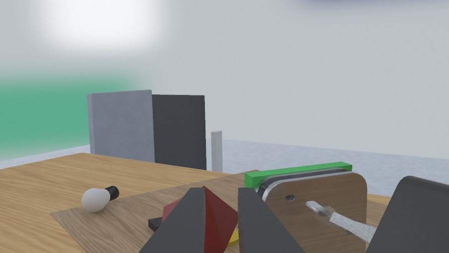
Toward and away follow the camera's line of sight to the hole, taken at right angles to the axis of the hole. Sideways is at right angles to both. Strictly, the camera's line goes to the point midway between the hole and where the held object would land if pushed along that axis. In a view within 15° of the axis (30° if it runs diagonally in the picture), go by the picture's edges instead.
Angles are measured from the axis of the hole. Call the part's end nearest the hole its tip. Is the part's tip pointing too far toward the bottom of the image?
No
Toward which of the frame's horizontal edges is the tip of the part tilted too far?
Toward the top edge
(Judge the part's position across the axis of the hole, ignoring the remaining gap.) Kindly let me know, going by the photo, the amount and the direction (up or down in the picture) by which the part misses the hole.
Up, 3.1 mm
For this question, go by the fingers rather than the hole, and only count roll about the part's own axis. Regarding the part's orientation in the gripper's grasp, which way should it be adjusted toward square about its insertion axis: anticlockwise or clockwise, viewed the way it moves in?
Clockwise
